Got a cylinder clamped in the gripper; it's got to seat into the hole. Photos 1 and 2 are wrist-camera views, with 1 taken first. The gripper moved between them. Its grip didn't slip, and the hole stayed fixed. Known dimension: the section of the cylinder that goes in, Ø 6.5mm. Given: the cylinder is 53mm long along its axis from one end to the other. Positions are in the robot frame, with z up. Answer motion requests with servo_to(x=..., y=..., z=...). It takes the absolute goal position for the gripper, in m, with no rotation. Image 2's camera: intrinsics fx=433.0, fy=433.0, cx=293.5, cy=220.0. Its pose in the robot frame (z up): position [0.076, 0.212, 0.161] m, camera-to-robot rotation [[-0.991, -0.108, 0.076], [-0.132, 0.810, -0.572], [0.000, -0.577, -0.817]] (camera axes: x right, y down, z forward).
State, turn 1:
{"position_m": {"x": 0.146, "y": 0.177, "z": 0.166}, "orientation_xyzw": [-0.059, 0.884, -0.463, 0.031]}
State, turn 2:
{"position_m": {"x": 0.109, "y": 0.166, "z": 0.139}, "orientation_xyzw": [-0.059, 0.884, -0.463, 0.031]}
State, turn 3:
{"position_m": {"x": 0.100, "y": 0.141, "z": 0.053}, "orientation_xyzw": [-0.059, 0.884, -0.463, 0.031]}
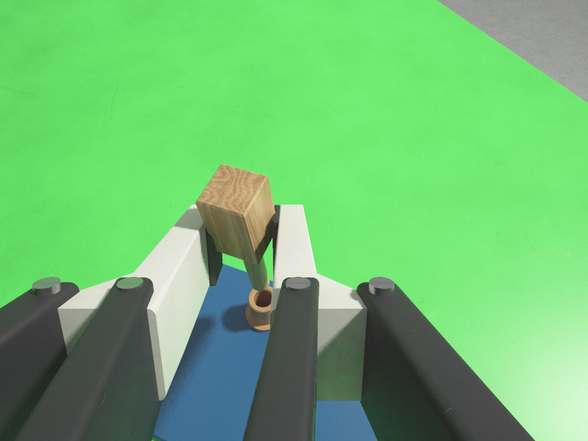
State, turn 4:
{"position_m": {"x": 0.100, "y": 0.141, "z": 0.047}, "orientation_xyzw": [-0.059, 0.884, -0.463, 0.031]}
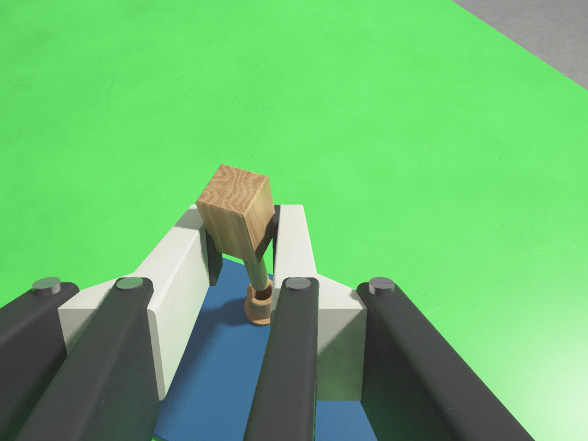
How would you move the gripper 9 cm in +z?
servo_to(x=0.100, y=0.141, z=0.137)

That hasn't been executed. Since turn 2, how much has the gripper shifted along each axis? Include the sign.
{"x": -0.009, "y": -0.025, "z": -0.092}
